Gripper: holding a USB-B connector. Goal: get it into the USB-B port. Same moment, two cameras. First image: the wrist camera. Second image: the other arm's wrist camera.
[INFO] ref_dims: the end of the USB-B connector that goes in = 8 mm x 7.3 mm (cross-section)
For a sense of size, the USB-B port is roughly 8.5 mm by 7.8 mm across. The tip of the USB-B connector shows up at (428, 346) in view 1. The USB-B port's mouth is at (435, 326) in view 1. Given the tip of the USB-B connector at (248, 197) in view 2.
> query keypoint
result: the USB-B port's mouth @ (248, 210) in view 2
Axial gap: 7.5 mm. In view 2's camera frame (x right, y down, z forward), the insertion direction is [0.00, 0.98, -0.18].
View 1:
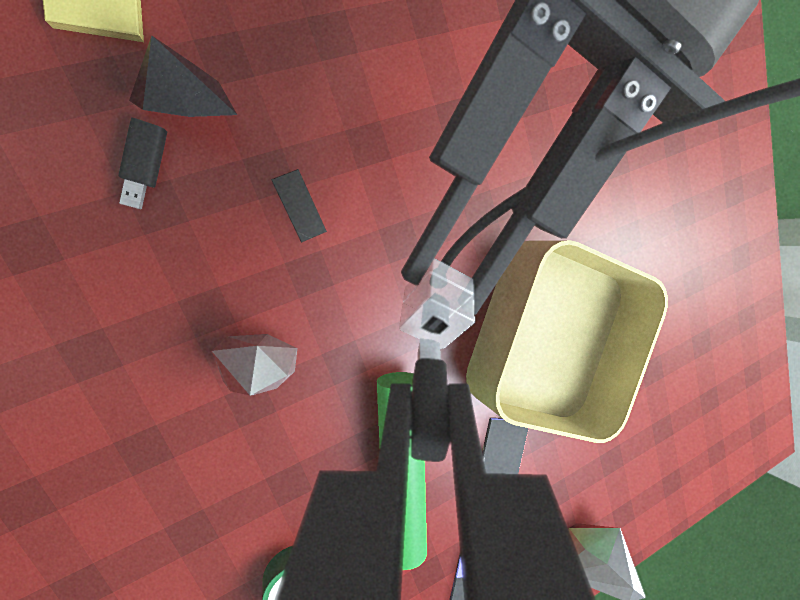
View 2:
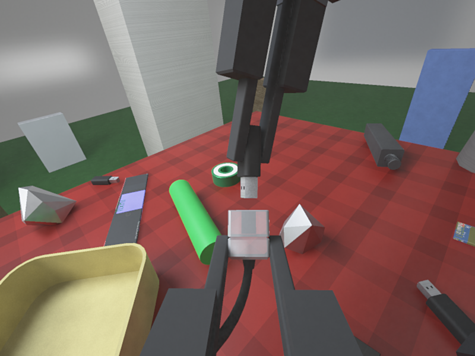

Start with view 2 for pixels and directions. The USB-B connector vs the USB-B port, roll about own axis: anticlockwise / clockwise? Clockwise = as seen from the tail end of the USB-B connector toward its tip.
Anticlockwise
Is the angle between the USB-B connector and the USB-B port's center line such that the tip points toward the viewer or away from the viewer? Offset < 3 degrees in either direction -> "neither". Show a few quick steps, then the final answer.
Tip at (248, 197)
30 mm back along its center line: (248, 145)
If it were straight, that would be at (248, 147)
The difference has a component of 2.4 px toward the viewer
At about 0.54 px/mm, that's 2.4 / 0.54 = 4.4 mm
Its tail end leans asin(4.4 / 30) = 8° that way, so its tip points away from the viewer
So: Away
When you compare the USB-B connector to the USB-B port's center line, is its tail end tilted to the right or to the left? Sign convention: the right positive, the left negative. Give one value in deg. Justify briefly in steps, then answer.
Tip at (248, 197)
30 mm back along its center line: (248, 145)
If it were straight, that would be at (248, 147)
The difference has a component of 0.8 px to the right
At about 1.71 px/mm, that's 0.8 / 1.71 = 0.5 mm
Its tail end leans asin(0.5 / 30) = 1° that way, so its tip points to the left
So: 1
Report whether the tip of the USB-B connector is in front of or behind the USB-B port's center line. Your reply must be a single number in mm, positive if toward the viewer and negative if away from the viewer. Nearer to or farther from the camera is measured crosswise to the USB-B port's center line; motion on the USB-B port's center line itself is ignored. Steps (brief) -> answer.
View 2: tip at (248, 197), USB-B port at (248, 210)
View 1: tip at (428, 346), USB-B port at (435, 326)
Let g be the gap along the axis, d the offset away from view 2's camera, and s the offset to the right in view 2
s ≈ 0.1 mm
In view 2 it looks 7.4 mm out along the axis: 1.0 g - 0.04 d = 7.4
In view 1 it looks 7.7 mm out along the axis: 0.76 g + 0.56 d - 0.34 s = 7.7
Solving: g = 7.5 mm, d = 3.6 mm
So: -3.6
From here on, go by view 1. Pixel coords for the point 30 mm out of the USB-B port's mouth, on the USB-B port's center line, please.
(431, 397)
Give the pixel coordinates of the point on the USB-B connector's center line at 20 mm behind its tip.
(429, 390)
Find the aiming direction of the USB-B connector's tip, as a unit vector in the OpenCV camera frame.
[0.05, -0.61, 0.79]
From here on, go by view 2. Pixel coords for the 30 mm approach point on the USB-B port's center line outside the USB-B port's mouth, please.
(247, 158)
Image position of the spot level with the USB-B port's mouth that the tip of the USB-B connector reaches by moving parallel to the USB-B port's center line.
(248, 211)
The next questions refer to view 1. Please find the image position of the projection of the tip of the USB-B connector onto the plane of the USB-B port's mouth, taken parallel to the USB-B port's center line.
(429, 331)
